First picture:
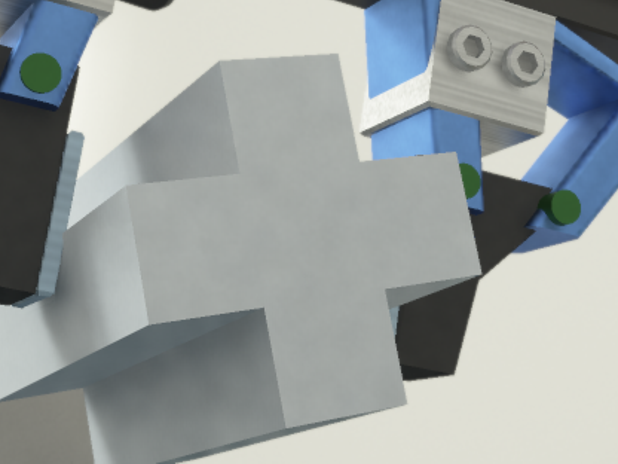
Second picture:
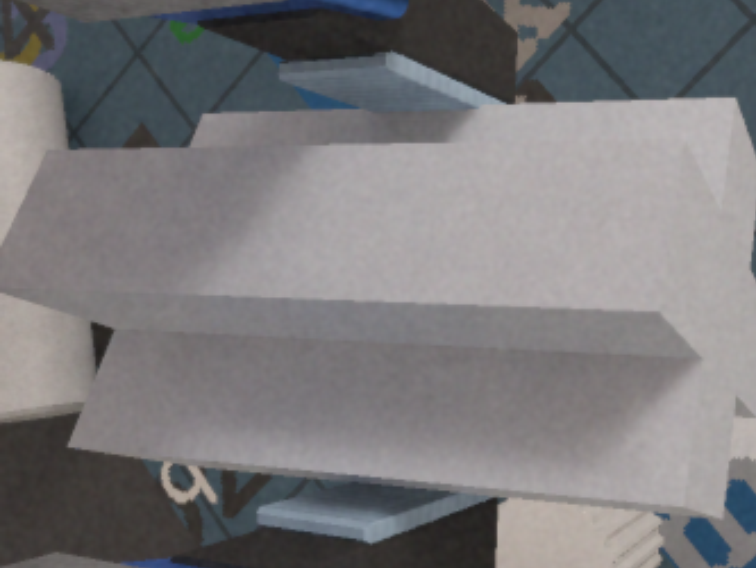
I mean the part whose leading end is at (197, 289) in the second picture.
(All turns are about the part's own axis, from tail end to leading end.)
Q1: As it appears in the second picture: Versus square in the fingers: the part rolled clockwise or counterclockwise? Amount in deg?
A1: clockwise, 19°
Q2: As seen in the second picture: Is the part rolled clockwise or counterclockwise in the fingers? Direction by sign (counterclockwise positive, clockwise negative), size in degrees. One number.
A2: -19
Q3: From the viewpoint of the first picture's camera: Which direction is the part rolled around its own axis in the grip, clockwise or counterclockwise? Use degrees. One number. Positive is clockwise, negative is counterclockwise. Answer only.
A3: -19
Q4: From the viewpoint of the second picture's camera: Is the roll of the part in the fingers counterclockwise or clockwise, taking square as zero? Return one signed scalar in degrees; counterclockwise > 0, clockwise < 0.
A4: -19
